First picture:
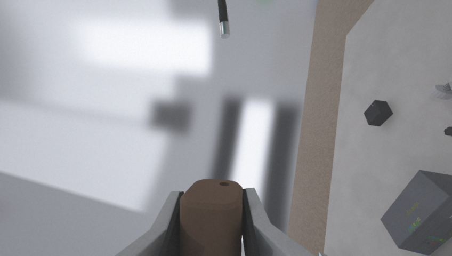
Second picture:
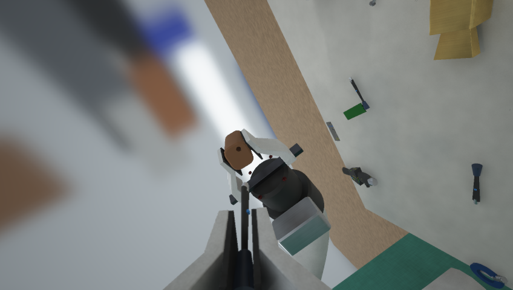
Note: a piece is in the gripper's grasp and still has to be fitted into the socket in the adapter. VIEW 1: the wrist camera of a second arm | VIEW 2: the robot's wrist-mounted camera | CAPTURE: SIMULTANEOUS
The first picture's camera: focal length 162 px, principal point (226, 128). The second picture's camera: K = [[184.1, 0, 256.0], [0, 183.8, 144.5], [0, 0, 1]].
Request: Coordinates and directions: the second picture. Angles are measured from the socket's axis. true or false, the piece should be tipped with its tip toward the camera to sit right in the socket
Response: false

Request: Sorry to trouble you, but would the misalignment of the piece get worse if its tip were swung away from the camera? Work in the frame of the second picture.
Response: No

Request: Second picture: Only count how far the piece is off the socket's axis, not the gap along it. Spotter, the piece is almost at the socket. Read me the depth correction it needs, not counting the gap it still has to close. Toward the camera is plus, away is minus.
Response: +1.5 mm

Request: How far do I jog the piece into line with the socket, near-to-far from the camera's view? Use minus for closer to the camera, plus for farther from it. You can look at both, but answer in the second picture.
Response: -1.5 mm

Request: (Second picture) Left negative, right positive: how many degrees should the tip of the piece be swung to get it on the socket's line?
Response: -6°
